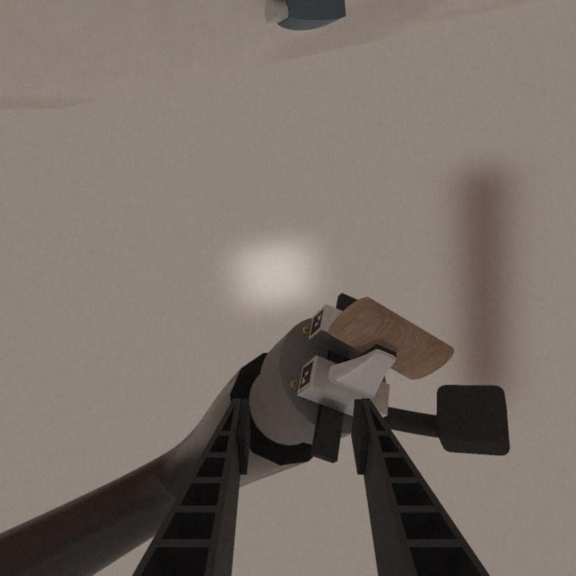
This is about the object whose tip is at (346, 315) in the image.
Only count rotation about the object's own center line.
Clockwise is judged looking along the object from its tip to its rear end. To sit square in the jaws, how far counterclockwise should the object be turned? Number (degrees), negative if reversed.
-7
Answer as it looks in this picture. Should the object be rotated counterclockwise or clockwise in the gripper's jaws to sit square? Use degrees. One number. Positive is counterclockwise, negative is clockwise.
-7
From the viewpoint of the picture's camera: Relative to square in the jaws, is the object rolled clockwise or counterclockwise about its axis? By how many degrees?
7 deg counterclockwise
